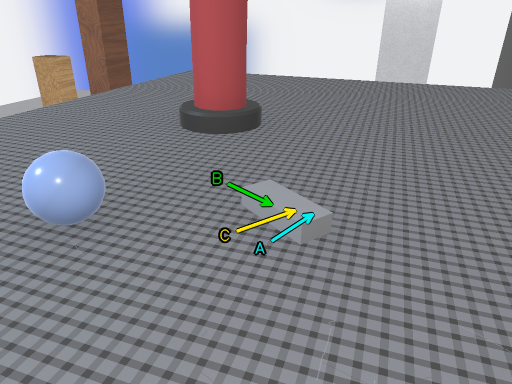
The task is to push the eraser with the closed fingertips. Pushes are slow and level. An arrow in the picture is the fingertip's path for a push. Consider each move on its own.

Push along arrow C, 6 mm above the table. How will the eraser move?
It slides, and turns counterclockwise by about 35° (seen from above).

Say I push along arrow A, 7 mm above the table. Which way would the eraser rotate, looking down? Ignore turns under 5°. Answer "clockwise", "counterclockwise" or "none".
counterclockwise
